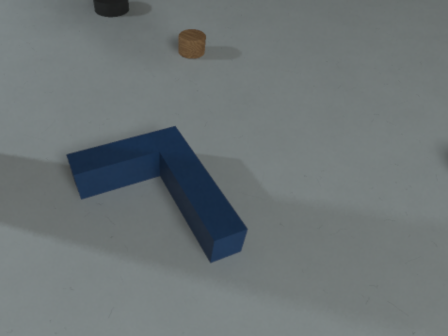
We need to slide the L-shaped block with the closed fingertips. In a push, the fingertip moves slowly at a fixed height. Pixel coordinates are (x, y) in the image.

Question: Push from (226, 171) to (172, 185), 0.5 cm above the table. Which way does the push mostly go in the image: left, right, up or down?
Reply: left

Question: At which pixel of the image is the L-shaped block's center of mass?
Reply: (162, 179)

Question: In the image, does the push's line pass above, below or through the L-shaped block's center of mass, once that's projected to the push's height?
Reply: Through it

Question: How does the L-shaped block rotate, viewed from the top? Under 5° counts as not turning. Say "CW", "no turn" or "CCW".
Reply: no turn
